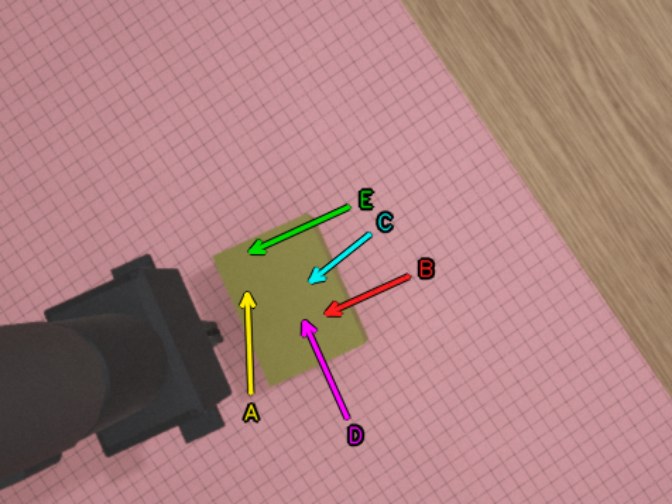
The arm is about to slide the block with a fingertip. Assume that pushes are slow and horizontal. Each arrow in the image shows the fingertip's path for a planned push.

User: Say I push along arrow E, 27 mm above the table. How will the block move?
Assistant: It slides, and turns counterclockwise by about 35° (seen from above).
